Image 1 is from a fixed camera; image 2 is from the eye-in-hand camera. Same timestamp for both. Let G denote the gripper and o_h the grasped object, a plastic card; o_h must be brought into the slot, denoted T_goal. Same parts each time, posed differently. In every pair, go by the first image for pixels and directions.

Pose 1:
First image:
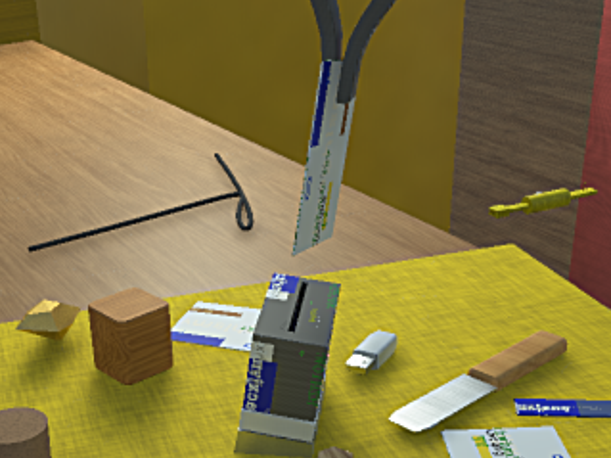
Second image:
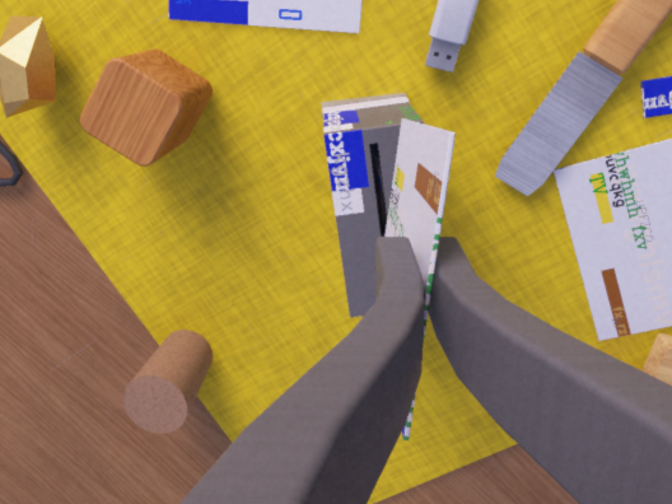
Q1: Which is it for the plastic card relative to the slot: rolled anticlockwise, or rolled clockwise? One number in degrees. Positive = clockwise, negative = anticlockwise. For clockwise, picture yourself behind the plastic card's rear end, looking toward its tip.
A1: +15

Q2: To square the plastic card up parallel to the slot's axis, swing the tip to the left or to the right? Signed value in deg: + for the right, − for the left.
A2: 0

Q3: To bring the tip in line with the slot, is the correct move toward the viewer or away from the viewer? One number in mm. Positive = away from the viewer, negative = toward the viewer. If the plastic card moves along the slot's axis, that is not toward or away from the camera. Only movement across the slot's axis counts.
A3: -14

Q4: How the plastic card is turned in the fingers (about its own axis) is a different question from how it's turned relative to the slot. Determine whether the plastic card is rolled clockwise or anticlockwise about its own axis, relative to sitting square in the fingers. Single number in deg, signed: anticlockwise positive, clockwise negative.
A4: -8

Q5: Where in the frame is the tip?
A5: (312, 246)

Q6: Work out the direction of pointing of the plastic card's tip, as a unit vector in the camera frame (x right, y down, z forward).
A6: [-0.11, 0.92, 0.37]

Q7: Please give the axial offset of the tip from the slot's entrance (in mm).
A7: 26 mm

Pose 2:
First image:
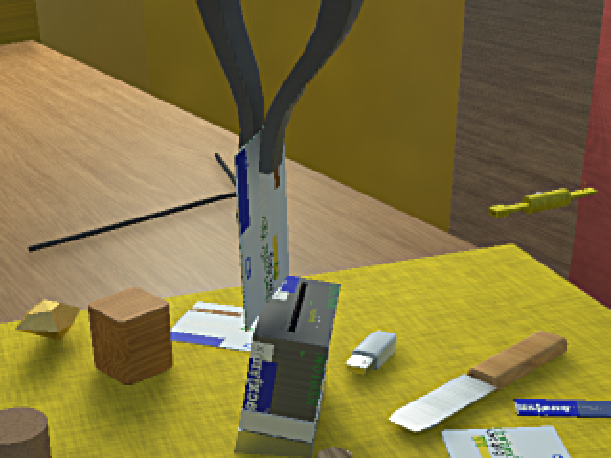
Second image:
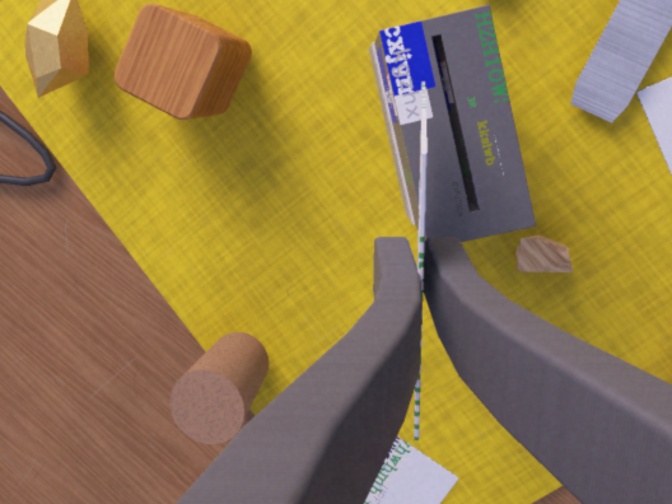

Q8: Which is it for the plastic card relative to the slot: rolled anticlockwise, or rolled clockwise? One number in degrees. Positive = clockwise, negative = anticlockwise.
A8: +13

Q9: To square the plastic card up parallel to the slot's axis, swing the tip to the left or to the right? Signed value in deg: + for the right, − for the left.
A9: -9

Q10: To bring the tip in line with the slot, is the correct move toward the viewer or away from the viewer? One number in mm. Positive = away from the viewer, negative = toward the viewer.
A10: +10

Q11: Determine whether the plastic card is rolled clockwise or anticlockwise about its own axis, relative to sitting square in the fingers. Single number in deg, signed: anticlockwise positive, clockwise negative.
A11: +1

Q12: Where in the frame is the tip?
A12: (268, 301)

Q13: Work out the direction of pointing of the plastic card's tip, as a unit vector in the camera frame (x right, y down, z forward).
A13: [0.10, 0.80, 0.60]

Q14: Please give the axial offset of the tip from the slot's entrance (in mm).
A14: 5 mm

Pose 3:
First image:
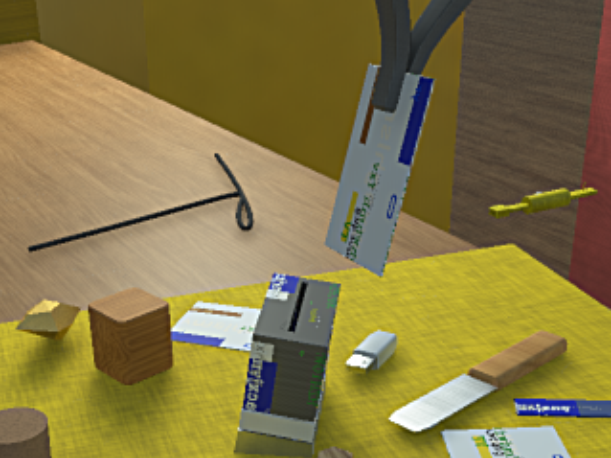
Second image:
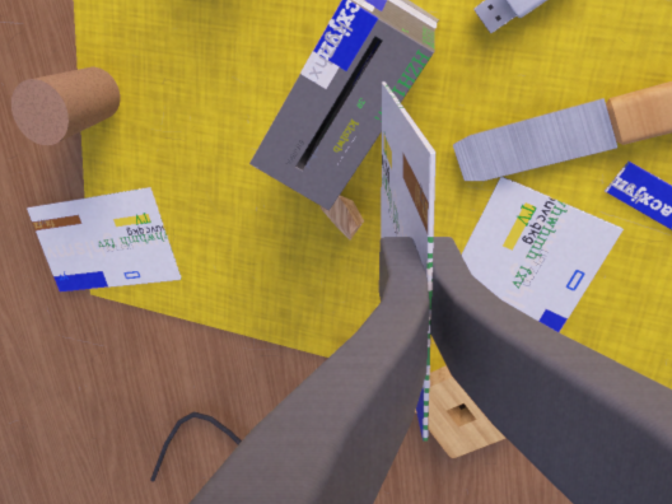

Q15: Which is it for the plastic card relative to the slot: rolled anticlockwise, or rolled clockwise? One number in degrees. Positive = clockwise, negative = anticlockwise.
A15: -31

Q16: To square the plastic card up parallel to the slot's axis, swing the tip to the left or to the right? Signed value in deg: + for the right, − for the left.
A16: +4

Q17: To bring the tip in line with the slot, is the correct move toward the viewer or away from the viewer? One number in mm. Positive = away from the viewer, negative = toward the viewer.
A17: 0

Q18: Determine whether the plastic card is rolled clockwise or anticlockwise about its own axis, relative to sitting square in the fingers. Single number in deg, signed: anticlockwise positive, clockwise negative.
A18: +1

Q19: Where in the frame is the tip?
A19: (351, 260)

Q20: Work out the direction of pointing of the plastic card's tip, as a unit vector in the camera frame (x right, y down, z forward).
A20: [-0.19, 0.92, 0.34]

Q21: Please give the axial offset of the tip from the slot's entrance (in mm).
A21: 27 mm
